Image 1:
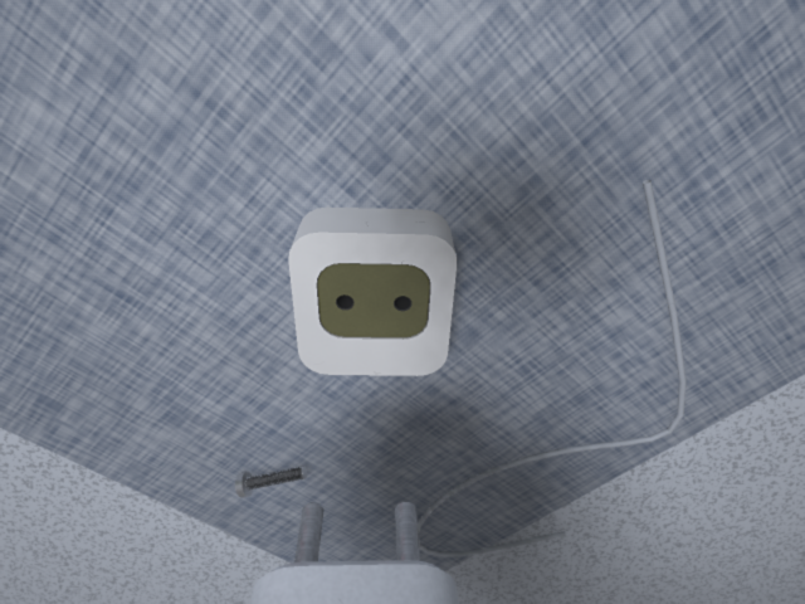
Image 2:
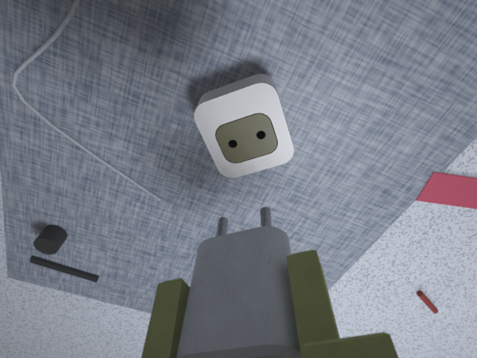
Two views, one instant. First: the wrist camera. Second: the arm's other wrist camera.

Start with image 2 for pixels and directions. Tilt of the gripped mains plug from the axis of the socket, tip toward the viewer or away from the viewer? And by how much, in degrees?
Toward, 3 degrees
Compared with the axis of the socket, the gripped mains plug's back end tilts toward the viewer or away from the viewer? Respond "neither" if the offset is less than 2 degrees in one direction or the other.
Away
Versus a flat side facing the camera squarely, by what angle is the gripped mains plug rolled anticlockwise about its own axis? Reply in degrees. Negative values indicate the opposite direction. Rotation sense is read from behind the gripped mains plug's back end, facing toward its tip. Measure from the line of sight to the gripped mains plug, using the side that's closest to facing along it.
+21
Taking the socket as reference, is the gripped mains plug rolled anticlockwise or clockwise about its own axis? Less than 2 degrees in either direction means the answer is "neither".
neither
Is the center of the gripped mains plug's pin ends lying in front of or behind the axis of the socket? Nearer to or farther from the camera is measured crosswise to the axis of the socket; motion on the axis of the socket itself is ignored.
In front
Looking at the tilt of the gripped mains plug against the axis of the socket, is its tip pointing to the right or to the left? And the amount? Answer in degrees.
0 degrees
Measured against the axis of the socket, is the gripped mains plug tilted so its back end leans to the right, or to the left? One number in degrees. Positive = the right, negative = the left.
0
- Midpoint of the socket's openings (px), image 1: (373,303)
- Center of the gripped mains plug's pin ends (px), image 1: (359,507)
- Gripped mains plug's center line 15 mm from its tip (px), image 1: (356,579)
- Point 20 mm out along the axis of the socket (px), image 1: (371,340)
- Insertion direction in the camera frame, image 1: [-0.01, -0.55, 0.84]
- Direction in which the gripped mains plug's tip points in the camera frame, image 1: [-0.04, -0.51, 0.86]
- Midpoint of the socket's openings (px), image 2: (246,139)
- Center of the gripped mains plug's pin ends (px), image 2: (244,214)
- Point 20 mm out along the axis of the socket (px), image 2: (246,155)
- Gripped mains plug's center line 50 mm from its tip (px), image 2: (239,335)
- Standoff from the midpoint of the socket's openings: 74.3 mm
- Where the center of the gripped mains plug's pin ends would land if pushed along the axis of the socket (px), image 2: (246,136)
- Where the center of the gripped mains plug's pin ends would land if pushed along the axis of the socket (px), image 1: (372,307)
